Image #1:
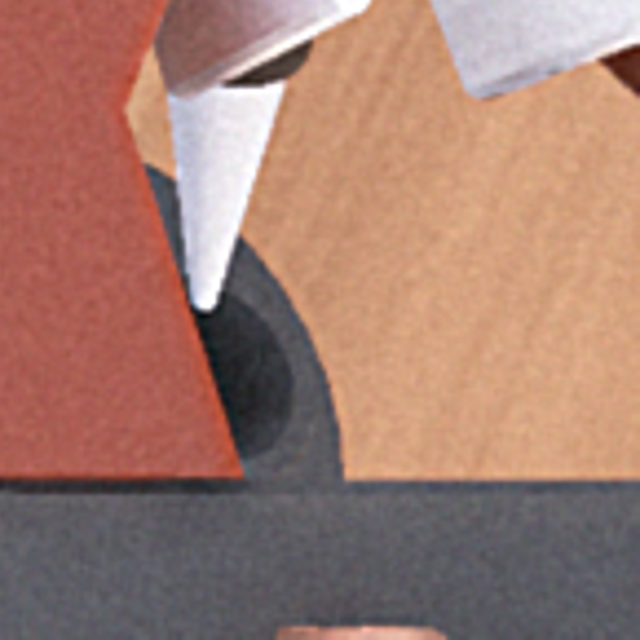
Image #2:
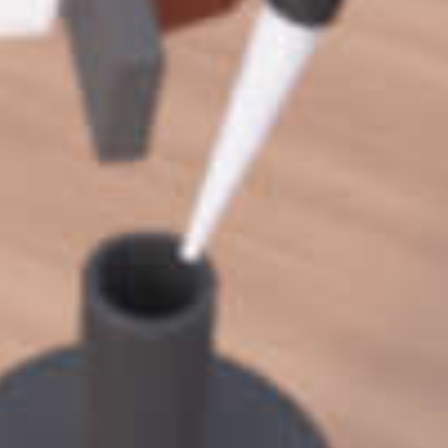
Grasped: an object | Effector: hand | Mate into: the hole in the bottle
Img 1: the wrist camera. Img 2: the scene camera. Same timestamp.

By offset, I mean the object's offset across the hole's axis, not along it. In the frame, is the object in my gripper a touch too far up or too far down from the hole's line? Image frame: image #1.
up

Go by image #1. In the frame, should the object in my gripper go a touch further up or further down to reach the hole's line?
down

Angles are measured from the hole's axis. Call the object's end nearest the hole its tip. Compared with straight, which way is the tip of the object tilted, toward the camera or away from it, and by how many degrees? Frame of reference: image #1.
Away from the camera, 6.9°

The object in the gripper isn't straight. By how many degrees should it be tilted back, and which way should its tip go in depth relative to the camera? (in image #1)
6.9°, tip toward the camera

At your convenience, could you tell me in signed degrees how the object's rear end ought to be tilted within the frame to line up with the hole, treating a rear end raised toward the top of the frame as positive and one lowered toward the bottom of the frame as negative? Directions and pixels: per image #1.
-22.4°
